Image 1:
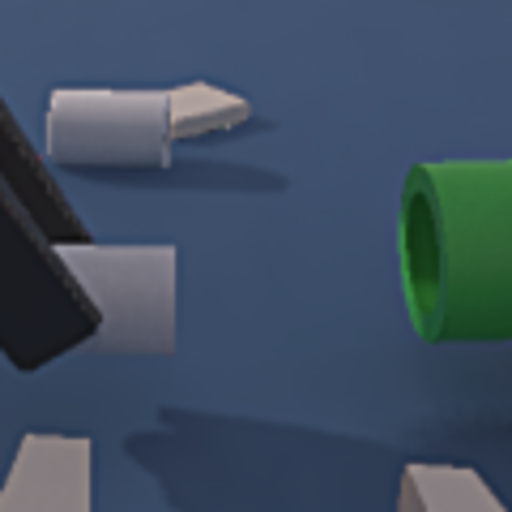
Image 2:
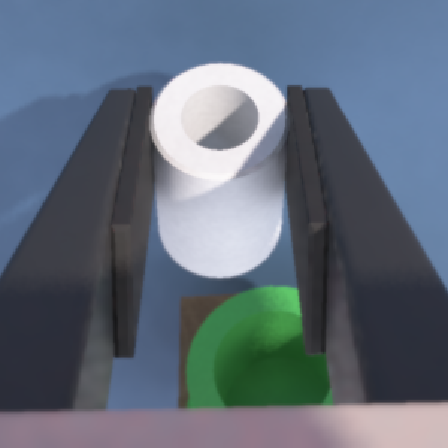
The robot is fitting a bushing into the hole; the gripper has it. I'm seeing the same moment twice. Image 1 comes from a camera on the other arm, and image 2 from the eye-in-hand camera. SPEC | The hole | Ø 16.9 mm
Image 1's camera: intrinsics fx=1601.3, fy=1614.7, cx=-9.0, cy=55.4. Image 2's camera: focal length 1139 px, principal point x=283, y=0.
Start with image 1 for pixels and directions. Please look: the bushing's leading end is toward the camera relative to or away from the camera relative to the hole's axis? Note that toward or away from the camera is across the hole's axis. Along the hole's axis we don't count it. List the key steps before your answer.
Image 1: tip at x=173, y=301, hole at x=422, y=252
Image 2: tip at x=220, y=220, hole at x=273, y=367
Let g be the gap along the axis, d the offset away from image 1's camera, and s the offset downward in image 1
s ≈ 5.4 mm
In image 1 it looks 32.9 mm out along the axis: 0.97 g + 0.26 d = 32.9
In image 2 it looks -4.0 mm across the axis (right is positive): 0.94 d - 0.34 s = -4.0
Solving: g = 34.5 mm, d = -2.3 mm
Answer: toward
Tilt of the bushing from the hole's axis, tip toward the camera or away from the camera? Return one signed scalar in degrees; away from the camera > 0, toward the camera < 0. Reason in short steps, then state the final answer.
If it were straight, the bushing would be seen about 84° from end-on
It's seen about 88° from end-on
Its tail end leans 88 - 84 = 4° away from the camera, so its tip points toward the camera
Answer: -4
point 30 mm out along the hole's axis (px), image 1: x=203, y=260
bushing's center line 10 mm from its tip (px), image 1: x=99, y=300
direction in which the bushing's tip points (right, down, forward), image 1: [1.00, 0.00, -0.08]
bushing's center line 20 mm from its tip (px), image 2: x=219, y=127
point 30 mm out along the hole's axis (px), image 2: x=260, y=267
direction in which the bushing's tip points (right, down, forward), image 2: [-0.04, 0.64, 0.77]
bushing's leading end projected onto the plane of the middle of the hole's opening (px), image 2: x=241, y=342
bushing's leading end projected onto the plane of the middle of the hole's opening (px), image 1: x=429, y=292
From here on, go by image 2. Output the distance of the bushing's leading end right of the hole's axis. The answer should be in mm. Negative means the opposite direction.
-3.9
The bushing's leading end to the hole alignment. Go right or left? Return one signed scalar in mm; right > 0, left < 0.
3.9
